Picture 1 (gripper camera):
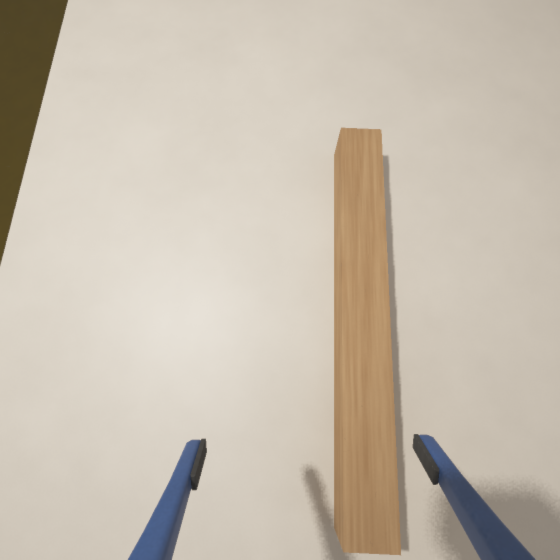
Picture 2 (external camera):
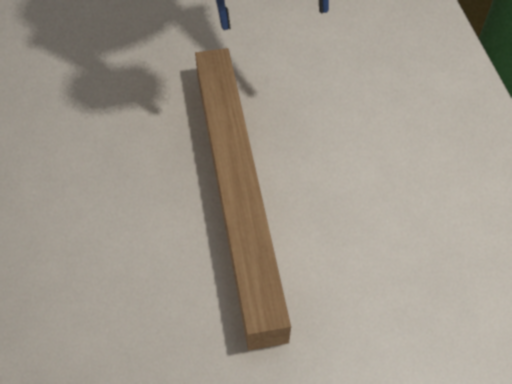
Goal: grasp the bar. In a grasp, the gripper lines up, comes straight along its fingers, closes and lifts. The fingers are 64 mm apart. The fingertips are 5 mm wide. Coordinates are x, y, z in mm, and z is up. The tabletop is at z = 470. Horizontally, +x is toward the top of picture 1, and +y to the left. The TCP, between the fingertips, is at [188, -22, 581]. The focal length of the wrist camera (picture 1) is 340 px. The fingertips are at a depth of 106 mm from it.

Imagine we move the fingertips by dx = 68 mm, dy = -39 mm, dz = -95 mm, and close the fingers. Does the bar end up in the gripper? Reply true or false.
true

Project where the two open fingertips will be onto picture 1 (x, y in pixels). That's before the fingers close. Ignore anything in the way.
[304, 299] and [404, 297]
